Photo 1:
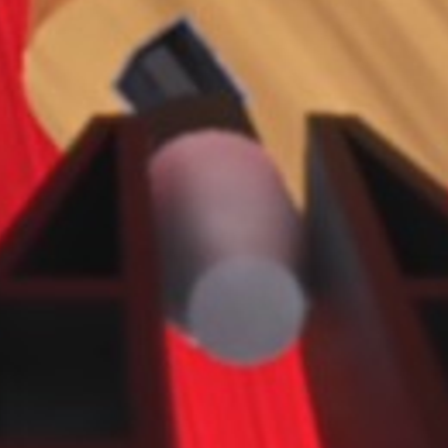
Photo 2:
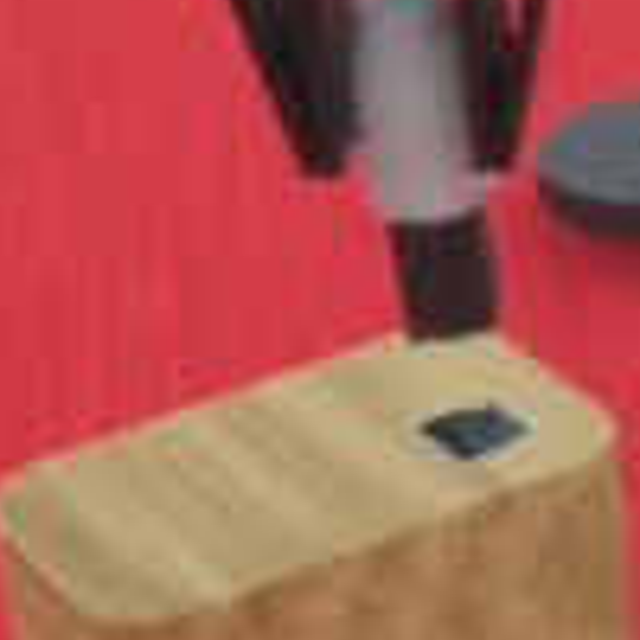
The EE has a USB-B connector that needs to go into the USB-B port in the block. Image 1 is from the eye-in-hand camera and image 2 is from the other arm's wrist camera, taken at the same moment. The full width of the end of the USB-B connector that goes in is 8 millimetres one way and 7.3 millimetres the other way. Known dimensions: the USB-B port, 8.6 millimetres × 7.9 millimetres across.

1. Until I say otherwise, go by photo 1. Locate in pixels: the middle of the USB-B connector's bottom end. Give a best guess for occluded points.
[191, 143]
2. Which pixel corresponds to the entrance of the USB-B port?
[175, 85]
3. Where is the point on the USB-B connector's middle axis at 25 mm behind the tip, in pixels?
[235, 277]
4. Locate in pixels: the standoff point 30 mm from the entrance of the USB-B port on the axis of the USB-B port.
[198, 241]
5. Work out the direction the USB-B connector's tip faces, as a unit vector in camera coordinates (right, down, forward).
[-0.05, -0.21, 0.98]
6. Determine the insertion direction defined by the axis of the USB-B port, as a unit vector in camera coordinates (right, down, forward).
[0.00, -0.24, 0.97]
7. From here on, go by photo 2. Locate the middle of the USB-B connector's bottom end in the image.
[456, 319]
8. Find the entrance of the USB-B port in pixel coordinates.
[475, 430]
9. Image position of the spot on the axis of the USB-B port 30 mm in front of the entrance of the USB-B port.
[438, 111]
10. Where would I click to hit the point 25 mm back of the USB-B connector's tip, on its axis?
[408, 51]
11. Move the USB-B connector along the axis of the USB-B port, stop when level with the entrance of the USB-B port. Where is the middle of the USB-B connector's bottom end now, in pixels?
[468, 426]
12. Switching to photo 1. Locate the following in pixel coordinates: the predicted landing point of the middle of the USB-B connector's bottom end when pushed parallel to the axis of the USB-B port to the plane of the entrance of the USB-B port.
[183, 95]
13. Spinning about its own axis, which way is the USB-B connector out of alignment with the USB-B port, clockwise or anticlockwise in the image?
It's out clockwise.
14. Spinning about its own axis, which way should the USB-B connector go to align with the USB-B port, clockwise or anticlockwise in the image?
It should go anticlockwise.
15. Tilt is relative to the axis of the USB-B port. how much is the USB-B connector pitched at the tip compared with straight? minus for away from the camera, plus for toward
-2°
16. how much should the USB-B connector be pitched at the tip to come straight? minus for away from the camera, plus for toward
+2°
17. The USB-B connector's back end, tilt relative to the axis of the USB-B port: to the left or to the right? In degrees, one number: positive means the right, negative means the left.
3
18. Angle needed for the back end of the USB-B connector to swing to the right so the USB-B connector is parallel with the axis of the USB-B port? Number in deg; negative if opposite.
-3
